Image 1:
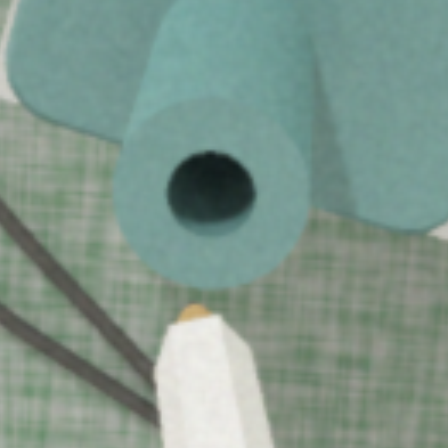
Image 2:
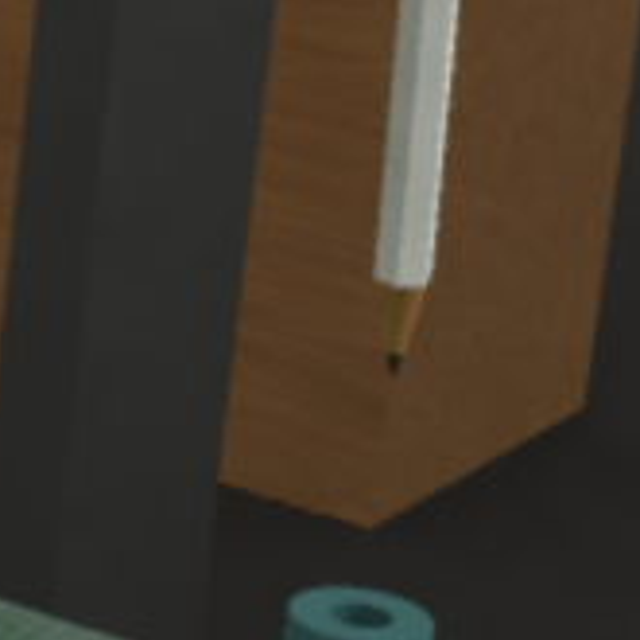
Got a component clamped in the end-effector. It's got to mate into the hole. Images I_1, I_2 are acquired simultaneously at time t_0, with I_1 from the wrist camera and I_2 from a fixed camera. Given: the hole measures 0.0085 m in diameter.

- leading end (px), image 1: (193, 304)
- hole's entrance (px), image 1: (211, 194)
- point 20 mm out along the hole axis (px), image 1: (200, 257)
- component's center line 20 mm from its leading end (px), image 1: (207, 388)
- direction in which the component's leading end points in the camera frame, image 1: [-0.11, -0.38, 0.92]
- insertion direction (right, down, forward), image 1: [0.00, -0.39, 0.92]
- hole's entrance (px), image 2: (361, 615)
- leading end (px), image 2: (393, 375)
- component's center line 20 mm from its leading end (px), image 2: (407, 229)
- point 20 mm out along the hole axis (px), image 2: (380, 470)
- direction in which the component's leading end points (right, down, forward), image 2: [-0.03, 0.94, 0.35]
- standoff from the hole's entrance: 32.8 mm
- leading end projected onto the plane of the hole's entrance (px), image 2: (361, 615)
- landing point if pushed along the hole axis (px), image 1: (211, 194)

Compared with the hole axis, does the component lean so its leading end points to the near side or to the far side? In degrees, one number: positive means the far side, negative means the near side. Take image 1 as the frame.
1

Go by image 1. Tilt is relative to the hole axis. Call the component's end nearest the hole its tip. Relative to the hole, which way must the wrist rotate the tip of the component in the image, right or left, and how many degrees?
Right, 6 degrees

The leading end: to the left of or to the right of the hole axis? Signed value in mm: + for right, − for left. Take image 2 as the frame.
0.0
